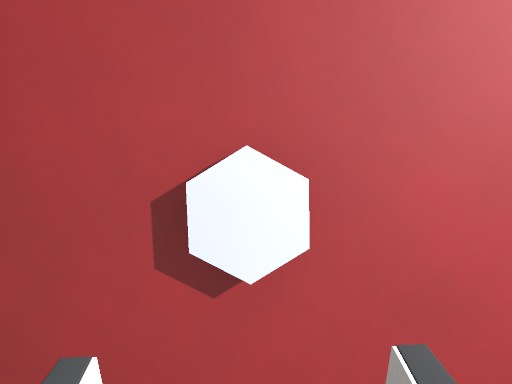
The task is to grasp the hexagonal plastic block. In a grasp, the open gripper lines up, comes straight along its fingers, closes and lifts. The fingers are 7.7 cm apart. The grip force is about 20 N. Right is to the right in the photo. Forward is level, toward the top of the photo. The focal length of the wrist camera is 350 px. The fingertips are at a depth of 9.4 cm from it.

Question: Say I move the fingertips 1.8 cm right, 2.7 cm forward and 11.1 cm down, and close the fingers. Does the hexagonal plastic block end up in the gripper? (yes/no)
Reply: no

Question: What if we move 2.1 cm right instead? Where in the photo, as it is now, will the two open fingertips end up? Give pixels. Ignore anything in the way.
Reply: (182, 375) and (464, 364)
